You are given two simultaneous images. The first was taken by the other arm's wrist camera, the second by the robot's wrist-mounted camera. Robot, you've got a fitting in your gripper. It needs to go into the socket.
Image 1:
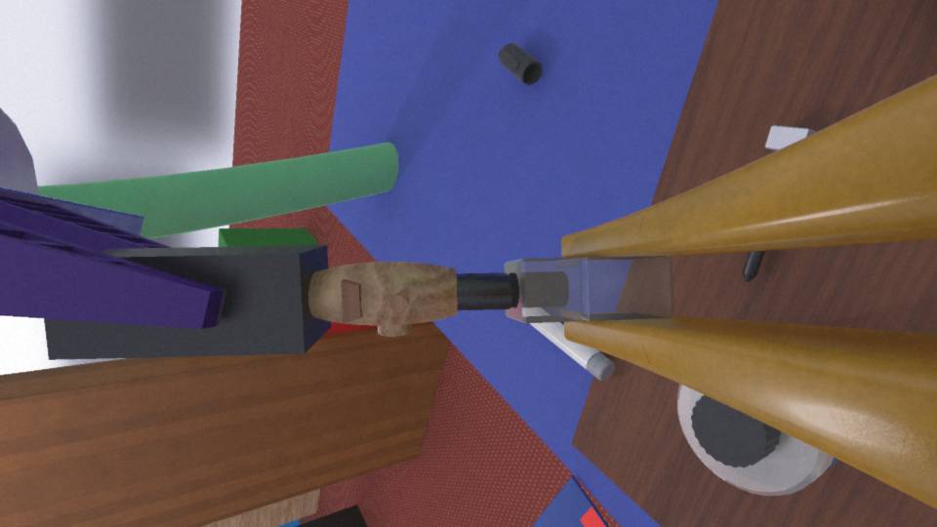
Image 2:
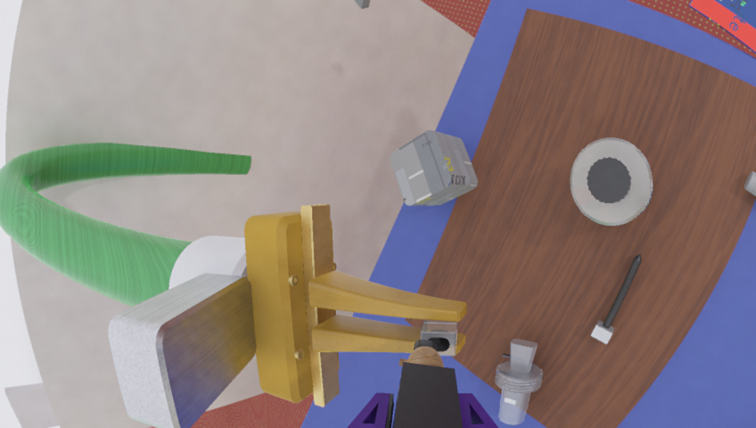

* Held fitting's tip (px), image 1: x=508, y=290
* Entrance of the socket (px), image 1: x=512, y=290
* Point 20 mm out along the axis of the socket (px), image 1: x=383, y=293
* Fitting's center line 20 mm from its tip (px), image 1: x=372, y=293
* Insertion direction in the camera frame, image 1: [0.99, -0.02, 0.14]
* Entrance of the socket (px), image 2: x=437, y=344
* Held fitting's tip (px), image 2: x=425, y=346
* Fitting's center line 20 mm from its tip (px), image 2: x=425, y=372
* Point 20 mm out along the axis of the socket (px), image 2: x=432, y=370
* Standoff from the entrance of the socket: 1.6 mm
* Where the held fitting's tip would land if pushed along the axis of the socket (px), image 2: x=425, y=344
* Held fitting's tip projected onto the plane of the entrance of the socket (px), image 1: x=519, y=290

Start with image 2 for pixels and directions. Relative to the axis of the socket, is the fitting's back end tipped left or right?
Right

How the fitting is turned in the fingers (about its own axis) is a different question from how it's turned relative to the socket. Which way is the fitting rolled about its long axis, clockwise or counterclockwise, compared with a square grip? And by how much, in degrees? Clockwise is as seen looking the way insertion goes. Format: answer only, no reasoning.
Clockwise, 9°

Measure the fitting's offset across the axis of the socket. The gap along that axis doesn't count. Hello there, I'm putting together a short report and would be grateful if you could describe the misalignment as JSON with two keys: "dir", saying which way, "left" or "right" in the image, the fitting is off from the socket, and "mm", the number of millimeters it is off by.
{"dir": "left", "mm": 4.1}

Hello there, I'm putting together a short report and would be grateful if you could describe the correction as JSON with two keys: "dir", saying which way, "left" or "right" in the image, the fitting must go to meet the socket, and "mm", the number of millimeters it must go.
{"dir": "right", "mm": 4.1}

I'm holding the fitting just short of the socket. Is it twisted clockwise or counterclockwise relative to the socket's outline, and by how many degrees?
Clockwise, 9 degrees.

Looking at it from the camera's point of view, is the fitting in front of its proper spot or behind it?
behind

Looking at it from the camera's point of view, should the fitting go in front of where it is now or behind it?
front
